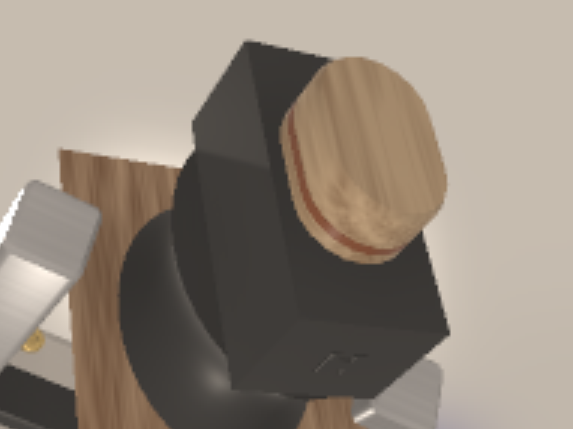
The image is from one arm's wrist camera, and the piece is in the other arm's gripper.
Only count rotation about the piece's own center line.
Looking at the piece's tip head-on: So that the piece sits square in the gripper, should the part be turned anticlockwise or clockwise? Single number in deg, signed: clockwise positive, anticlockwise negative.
19

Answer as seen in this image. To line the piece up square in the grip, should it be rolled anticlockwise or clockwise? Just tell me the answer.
Clockwise
